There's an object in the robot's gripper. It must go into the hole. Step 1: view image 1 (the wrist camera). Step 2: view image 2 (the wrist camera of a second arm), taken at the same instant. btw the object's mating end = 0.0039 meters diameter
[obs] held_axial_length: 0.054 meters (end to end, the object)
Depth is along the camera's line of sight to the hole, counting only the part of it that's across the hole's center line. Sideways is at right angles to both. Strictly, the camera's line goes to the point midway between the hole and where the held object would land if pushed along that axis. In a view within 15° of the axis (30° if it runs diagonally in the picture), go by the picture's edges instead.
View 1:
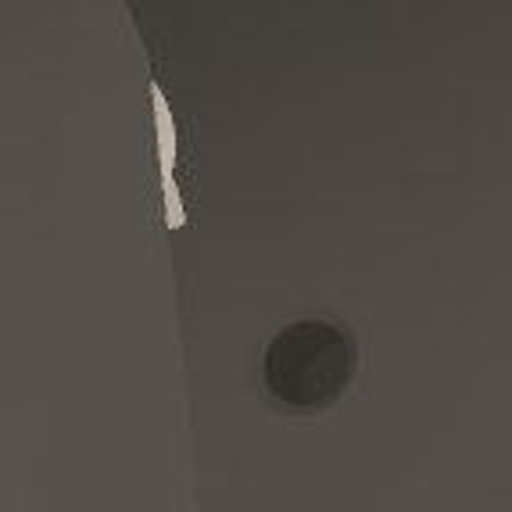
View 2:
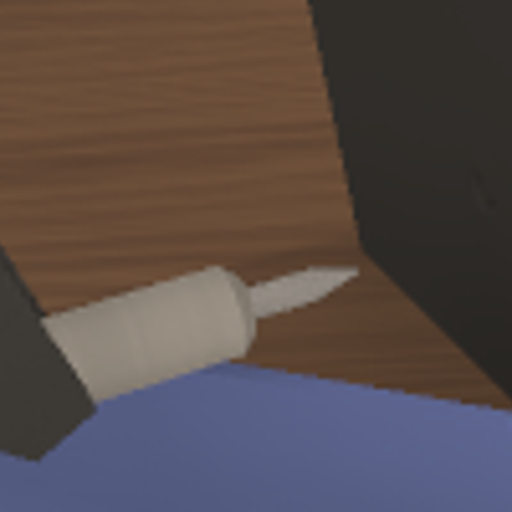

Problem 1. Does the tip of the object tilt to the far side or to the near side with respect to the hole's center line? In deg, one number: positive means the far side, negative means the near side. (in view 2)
-1
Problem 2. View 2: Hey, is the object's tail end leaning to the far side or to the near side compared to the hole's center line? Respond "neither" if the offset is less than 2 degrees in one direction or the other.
neither
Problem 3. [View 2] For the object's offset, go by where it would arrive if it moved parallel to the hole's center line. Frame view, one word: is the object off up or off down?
down
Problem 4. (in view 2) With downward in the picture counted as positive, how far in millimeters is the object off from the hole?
+3.0 mm
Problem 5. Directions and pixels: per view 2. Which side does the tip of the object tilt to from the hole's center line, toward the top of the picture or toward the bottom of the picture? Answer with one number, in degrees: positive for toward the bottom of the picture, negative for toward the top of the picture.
6
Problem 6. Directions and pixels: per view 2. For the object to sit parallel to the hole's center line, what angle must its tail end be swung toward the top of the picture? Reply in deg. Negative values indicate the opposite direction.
-6
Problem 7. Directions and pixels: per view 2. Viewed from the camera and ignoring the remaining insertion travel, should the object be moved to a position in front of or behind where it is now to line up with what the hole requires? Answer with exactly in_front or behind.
in_front
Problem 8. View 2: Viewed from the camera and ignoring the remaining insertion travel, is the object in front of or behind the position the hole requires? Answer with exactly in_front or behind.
behind
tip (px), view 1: [179, 220]
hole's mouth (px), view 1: [301, 359]
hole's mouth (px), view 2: [480, 192]
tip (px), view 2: [358, 270]
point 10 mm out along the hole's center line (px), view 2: [410, 221]
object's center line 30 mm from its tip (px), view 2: [118, 345]
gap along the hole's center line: 18.0 mm
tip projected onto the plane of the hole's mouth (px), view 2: [484, 215]
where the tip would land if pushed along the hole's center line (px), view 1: [306, 299]
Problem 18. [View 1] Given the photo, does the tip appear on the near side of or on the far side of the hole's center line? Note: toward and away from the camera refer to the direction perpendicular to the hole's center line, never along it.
far side
